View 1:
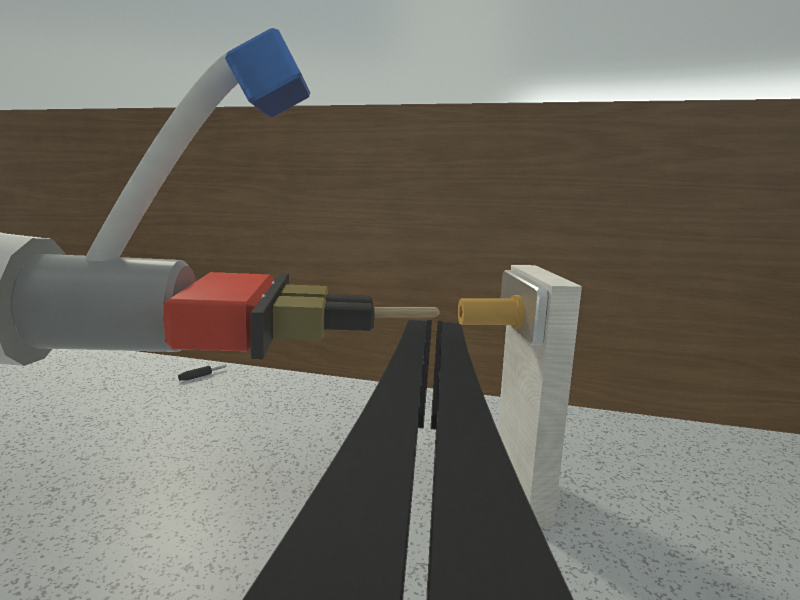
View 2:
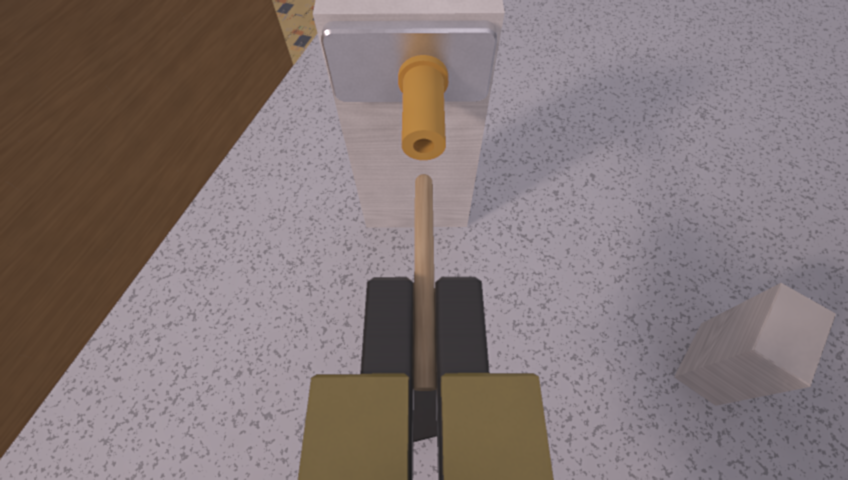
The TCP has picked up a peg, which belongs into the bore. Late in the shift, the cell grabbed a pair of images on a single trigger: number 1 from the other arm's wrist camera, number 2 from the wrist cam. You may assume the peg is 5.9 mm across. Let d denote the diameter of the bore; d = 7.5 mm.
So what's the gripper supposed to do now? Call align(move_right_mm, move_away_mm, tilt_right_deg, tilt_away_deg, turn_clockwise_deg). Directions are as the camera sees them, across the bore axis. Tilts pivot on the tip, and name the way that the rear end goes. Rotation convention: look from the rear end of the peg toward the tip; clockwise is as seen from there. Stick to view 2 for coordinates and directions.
align(0.1, -0.3, 0, 0, 0)
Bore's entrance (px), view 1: x=460, y=311
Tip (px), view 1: x=439, y=312
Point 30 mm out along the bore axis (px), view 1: x=410, y=311
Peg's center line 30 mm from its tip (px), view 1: x=388, y=312
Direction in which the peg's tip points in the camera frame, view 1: [1.00, 0.00, 0.10]
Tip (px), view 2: x=423, y=175
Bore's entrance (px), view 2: x=423, y=146
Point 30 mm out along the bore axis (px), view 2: x=424, y=219
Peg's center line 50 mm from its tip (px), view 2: x=424, y=320
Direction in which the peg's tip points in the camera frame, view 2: [-0.01, -0.88, 0.48]
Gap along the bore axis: 12.8 mm
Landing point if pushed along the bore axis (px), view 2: x=423, y=146
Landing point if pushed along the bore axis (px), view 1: x=460, y=312
